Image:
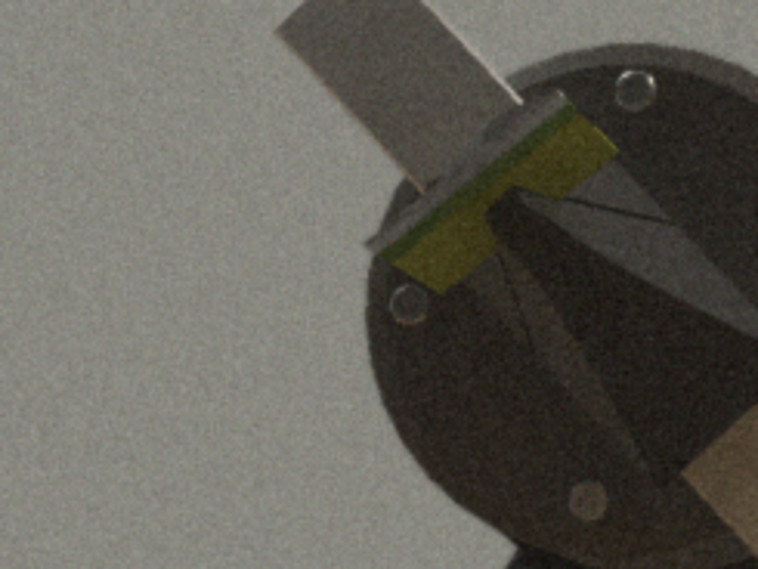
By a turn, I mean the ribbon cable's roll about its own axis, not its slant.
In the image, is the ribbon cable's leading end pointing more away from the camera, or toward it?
toward
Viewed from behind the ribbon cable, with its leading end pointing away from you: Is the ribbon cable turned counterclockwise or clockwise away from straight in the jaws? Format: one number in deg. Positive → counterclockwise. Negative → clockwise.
6
